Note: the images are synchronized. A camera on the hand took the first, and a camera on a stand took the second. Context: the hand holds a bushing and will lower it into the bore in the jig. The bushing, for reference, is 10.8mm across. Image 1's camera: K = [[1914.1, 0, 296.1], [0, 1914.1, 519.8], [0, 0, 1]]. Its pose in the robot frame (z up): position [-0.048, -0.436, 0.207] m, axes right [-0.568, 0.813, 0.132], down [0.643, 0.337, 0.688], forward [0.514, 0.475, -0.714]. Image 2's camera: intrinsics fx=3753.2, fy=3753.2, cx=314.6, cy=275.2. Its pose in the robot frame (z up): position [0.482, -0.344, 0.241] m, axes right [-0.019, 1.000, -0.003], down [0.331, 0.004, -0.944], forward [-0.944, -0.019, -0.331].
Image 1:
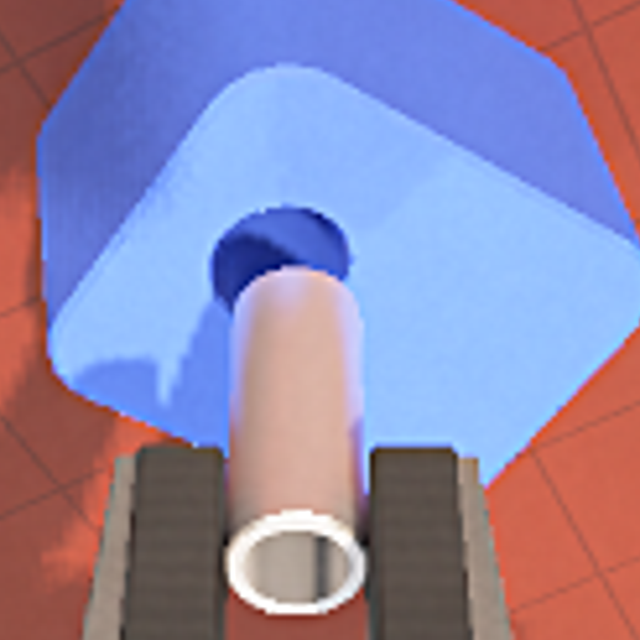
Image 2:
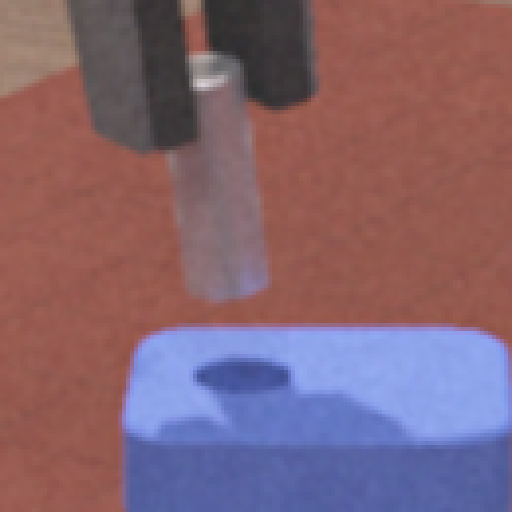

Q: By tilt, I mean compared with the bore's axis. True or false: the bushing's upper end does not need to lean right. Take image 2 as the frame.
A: false

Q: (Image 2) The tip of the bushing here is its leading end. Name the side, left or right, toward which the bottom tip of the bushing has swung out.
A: right

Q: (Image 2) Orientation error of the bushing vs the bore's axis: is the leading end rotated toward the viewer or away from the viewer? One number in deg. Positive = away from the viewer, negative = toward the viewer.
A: 4

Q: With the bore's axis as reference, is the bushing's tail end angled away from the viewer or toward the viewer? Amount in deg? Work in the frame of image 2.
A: Toward, 4°

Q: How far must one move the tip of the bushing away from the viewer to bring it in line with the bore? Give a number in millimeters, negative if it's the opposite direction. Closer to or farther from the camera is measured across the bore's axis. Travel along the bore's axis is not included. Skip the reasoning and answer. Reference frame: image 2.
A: -2.6

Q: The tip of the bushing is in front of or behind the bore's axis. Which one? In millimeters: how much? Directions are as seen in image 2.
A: Behind, 2.6 mm
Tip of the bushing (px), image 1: [296, 319]
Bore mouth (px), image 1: [281, 267]
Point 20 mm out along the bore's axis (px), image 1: [311, 410]
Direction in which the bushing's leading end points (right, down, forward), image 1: [0.00, -0.70, 0.72]
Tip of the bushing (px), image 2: [227, 283]
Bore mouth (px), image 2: [242, 374]
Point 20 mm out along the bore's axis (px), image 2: [241, 228]
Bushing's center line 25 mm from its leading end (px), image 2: [204, 103]
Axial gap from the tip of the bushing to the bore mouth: 11.7 mm
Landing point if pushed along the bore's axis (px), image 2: [228, 367]
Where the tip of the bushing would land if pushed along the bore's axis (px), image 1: [279, 239]
